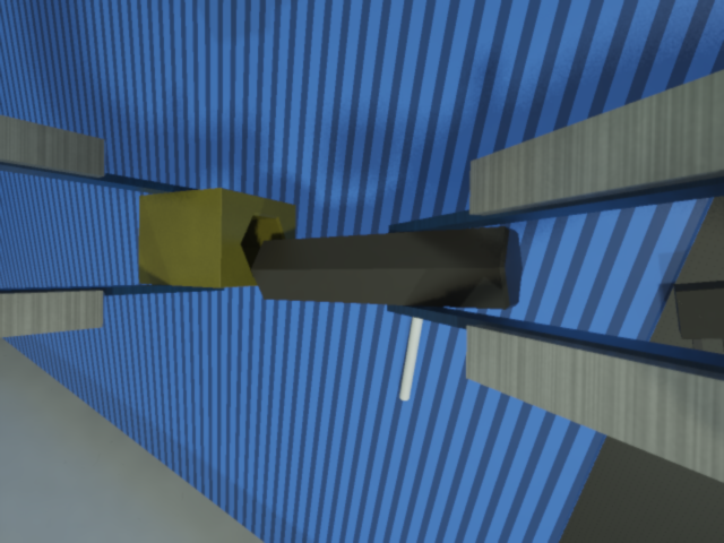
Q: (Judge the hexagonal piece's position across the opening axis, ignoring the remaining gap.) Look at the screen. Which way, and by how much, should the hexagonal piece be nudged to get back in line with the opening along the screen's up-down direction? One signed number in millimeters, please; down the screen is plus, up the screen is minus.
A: -11 mm
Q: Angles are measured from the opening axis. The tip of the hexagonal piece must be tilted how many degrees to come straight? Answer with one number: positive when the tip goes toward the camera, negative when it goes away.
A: +4°
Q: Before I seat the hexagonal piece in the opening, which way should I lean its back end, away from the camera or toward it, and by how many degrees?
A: Away from the camera, by 4 degrees.
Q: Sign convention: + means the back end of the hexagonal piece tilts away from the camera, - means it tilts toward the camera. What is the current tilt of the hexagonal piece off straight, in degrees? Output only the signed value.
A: -4
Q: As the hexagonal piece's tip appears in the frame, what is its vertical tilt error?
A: Tip tilted down
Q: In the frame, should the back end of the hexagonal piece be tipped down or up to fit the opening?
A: down
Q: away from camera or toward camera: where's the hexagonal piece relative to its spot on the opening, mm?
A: away from camera, 2 mm
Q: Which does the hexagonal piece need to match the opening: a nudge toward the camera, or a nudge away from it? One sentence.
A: It needs a nudge toward the camera.
